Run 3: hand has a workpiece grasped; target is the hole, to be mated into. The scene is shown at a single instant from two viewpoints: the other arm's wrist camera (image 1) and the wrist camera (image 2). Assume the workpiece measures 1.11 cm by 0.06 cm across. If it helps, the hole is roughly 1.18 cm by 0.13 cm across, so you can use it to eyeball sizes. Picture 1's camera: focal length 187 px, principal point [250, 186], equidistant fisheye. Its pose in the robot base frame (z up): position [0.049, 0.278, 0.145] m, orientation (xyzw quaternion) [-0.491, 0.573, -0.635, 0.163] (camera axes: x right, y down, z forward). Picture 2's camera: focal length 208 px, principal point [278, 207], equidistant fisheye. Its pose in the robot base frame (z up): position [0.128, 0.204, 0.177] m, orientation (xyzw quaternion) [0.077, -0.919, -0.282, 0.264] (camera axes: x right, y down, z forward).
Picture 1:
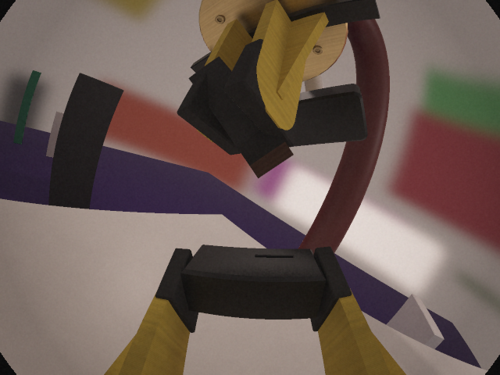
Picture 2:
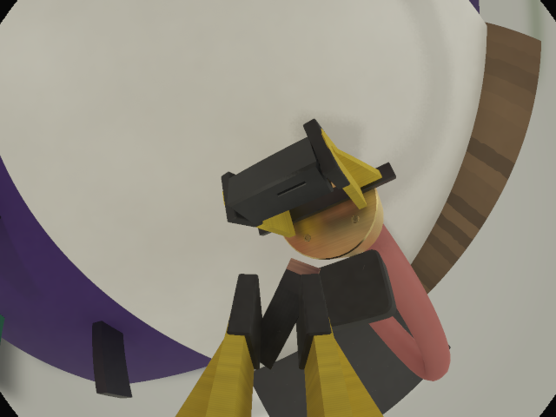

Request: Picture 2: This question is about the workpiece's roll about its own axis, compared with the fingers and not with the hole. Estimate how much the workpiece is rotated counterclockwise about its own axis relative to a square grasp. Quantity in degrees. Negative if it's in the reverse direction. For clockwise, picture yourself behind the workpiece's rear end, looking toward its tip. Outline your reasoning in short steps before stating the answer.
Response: Across its tip, its midline runs from [291, 258] to [320, 268]
Square in the fingers, that would run from [289, 256] to [321, 270]
So it's rolled about 32° counterclockwise
Final answer: 32

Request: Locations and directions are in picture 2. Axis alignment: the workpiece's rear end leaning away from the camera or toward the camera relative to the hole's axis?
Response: Away

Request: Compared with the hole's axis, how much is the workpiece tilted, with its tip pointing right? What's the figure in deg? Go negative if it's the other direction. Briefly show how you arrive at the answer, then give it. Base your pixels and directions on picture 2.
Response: Tip at [305, 263]
30 mm back along its center line: [265, 345]
If it were straight, that would be at [319, 358]
The difference has a component of 54.4 px left
At about 3.37 px/mm, that's 54.4 / 3.37 = 16.1 mm
Its rear end leans asin(16.1 / 30) = 32° that way, so its tip points right
Final answer: 32

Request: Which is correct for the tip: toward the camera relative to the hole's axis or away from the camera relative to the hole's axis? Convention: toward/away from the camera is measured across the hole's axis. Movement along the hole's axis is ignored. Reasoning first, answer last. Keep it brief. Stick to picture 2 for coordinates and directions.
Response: Picture 2: tip at [305, 263], hole at [290, 189]
Picture 1: tip at [276, 166], hole at [274, 256]
Let g be the gap along the axis, d the offset away from picture 2's camera, and s the offset to the right in picture 2
s ≈ 0.7 mm
In picture 2 it looks 23.8 mm out along the axis: 0.76 g + 0.65 d = 23.8
In picture 1 it looks 22.3 mm out along the axis: 0.88 g - 0.46 d - 0.15 s = 22.3
Solving: g = 27.7 mm, d = 4.2 mm
Final answer: Away

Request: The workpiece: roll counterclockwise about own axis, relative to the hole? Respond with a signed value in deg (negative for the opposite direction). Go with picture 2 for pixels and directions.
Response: -2
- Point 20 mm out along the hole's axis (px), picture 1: [277, 193]
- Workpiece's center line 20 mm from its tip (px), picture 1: [233, 105]
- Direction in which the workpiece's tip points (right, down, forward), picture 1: [0.56, 0.83, 0.05]
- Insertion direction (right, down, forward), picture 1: [-0.01, 0.99, 0.14]
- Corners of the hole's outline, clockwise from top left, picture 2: [276, 194], [304, 181], [305, 183], [278, 196]
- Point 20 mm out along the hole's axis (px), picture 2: [298, 236]
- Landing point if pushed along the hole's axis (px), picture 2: [293, 195]
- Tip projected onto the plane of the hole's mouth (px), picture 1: [272, 262]
